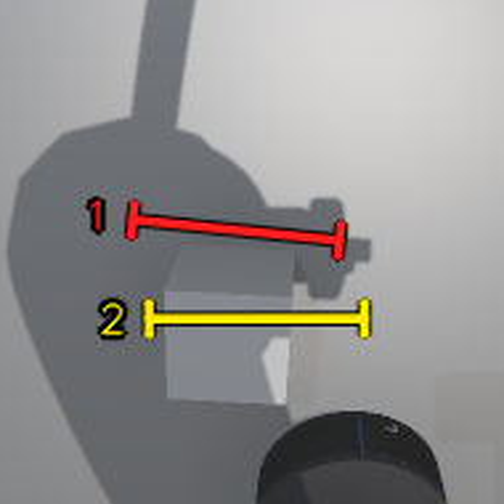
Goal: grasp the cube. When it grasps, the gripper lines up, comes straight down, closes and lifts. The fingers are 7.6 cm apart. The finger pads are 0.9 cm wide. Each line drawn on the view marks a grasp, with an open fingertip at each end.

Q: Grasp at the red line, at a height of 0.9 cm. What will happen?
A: The fingers miss it, and close on air.
